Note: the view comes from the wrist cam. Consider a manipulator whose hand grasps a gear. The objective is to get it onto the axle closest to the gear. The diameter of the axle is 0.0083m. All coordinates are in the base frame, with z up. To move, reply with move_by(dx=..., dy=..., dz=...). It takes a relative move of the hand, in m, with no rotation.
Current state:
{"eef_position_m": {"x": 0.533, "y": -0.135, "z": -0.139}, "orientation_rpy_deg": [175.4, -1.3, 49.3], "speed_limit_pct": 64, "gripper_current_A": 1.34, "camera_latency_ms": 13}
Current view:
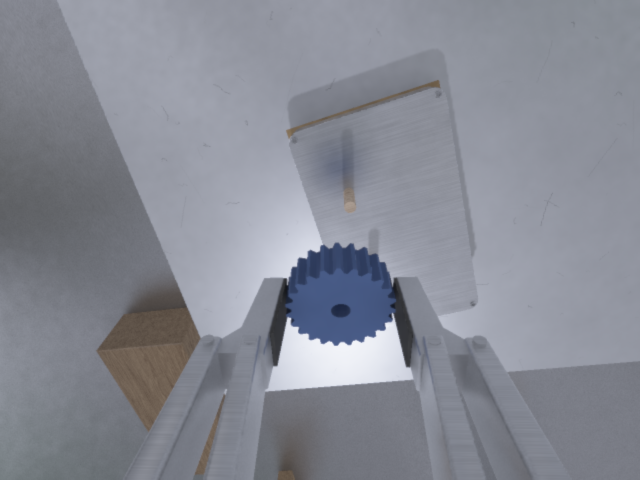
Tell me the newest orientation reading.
[175.4, -1.3, 49.3]
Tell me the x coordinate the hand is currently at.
0.533 m
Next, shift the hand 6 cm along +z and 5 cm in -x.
move_by(dx=-0.050, dy=0.000, dz=0.060)
